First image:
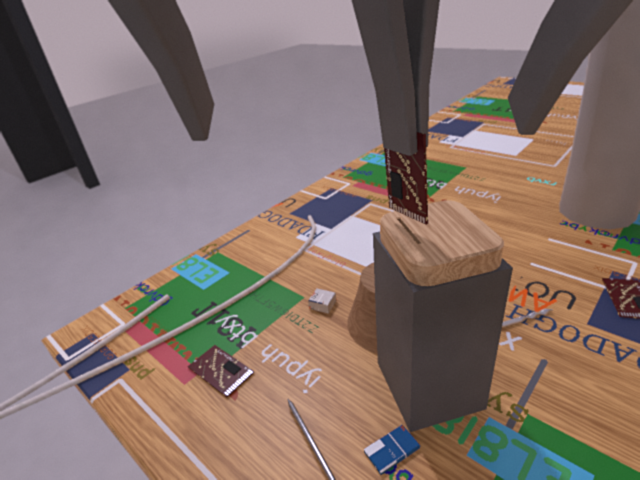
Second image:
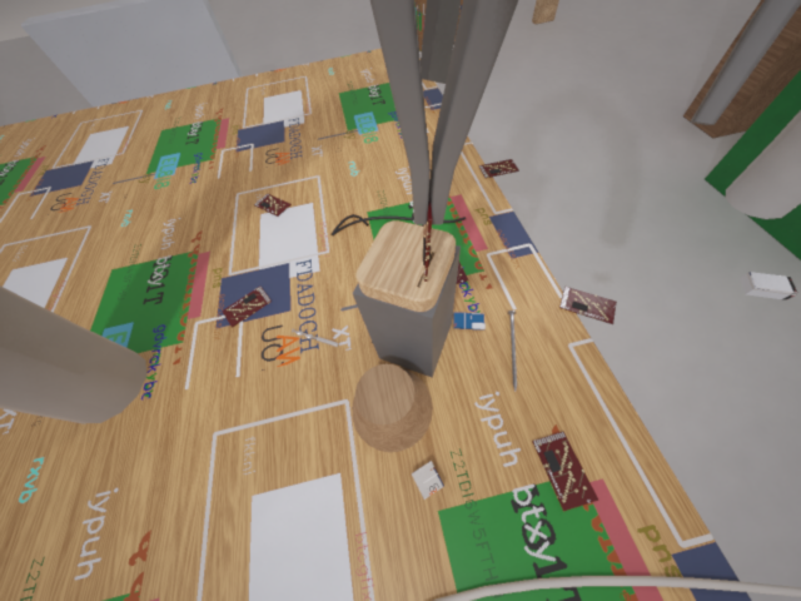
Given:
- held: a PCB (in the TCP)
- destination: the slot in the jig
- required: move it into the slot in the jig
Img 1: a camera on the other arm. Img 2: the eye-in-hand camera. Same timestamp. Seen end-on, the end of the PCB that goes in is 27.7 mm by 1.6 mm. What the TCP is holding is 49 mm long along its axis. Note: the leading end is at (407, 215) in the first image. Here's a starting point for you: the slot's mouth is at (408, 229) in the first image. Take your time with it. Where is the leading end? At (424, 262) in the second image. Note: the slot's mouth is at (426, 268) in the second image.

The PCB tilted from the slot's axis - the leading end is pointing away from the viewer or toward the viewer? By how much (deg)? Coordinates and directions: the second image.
away, 1.5°

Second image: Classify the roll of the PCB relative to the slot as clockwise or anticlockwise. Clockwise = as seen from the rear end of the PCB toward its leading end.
anticlockwise

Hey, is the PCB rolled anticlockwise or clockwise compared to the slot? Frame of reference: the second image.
anticlockwise

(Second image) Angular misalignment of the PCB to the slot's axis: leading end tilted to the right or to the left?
left

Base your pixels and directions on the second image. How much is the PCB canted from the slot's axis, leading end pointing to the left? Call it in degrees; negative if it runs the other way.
3.4

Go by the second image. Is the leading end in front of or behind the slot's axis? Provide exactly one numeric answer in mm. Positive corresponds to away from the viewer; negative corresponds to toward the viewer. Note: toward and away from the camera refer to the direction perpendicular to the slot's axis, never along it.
-1.5

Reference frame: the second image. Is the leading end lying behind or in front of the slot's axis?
in front

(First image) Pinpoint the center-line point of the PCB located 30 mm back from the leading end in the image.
(404, 165)

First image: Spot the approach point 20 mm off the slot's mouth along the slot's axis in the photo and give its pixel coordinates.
(409, 197)

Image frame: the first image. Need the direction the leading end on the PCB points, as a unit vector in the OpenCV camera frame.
[0.16, 0.82, 0.55]

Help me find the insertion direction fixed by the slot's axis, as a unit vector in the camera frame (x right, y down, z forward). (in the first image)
[0.10, 0.83, 0.55]

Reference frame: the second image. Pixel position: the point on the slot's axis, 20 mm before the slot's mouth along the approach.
(425, 246)

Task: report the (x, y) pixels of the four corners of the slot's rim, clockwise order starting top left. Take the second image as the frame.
(432, 251), (435, 251), (419, 286), (416, 285)

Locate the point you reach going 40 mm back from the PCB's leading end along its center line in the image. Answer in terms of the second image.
(428, 211)

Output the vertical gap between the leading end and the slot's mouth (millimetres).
8.0 mm

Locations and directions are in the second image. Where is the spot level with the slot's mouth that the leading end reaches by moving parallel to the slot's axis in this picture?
(425, 270)

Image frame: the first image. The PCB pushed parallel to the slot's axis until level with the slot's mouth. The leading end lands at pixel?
(407, 228)
